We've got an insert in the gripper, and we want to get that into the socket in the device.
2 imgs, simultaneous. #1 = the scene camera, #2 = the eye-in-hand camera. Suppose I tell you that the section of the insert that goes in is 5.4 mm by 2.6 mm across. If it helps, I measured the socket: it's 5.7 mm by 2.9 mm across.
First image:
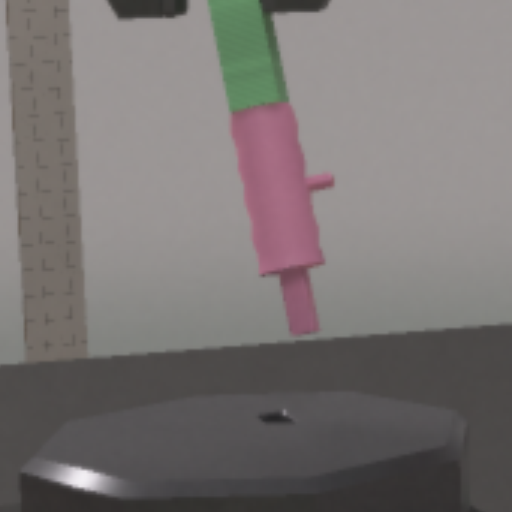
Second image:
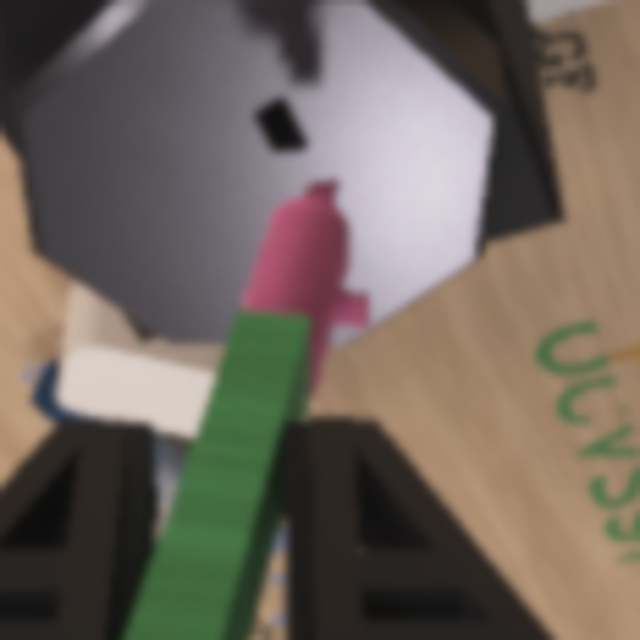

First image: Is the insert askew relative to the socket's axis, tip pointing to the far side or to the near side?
Near side
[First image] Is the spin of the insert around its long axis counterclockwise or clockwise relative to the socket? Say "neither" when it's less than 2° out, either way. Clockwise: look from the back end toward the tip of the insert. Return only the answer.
Clockwise
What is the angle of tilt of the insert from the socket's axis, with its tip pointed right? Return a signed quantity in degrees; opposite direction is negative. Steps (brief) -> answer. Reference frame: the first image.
Tip at (305, 333)
30 mm back along its center line: (247, 43)
If it were straight, that would be at (291, 34)
The difference has a component of 44.8 px left
At about 9.99 px/mm, that's 44.8 / 9.99 = 4.5 mm
Its back end leans asin(4.5 / 30) = 9° that way, so its tip points right
Answer: 9
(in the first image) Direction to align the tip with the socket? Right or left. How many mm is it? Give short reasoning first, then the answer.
Tip at (305, 333), socket at (276, 417)
Gap along the axis ≈ 8.7 mm
Pushed straight in, it lands at (309, 418)
Its miss has a component of 32.4 px right
Scale that way ≈ 9.93 px/mm
Offset = 32.4 / 9.93 = 3.3 mm
Answer: 3.3 mm left
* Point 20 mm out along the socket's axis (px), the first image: (267, 221)
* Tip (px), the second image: (322, 204)
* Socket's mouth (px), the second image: (280, 128)
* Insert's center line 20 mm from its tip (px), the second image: (280, 343)
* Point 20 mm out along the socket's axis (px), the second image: (280, 291)
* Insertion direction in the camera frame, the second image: [-0.01, -0.76, 0.65]
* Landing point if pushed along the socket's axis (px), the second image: (320, 138)
